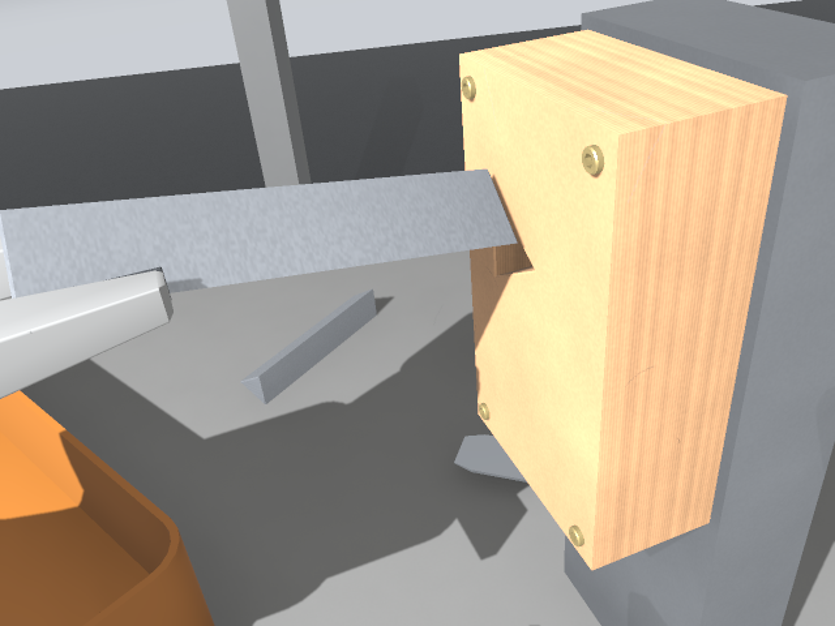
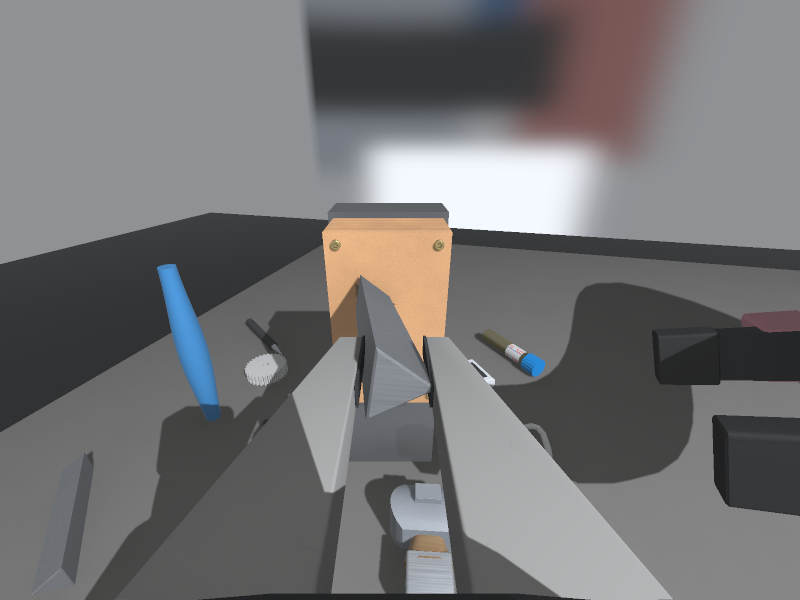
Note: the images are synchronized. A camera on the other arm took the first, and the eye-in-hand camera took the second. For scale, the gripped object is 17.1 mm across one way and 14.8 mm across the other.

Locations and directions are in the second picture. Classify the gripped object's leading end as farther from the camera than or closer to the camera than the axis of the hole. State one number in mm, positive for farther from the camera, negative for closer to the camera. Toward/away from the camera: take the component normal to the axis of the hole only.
-7.0

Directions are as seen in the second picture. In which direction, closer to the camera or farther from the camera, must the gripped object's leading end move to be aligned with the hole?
farther

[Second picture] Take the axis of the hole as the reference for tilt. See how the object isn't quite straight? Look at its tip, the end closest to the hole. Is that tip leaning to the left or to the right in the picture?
Left

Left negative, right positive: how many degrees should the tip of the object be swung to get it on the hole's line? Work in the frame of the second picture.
5.7°

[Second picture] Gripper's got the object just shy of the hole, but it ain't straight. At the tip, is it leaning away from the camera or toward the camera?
Away

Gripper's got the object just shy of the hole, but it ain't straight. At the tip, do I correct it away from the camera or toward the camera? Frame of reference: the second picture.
Toward

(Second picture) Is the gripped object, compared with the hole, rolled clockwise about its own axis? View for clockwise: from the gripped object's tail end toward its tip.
yes

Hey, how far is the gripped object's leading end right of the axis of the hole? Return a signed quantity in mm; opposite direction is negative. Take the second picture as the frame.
-1.4
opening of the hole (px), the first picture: [506, 245]
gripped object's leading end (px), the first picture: [492, 217]
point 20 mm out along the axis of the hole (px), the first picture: [417, 269]
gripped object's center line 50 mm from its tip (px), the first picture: [254, 246]
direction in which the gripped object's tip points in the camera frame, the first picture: [0.87, -0.16, 0.47]
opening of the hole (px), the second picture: [369, 304]
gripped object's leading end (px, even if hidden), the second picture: [368, 293]
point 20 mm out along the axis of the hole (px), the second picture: [366, 325]
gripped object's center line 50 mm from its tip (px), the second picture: [377, 328]
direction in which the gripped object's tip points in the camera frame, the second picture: [-0.14, -0.25, 0.96]
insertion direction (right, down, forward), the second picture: [0.00, -0.44, 0.90]
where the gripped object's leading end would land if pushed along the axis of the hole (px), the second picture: [368, 291]
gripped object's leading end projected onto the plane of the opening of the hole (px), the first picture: [505, 214]

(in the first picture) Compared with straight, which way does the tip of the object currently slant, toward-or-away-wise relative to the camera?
Away from the camera
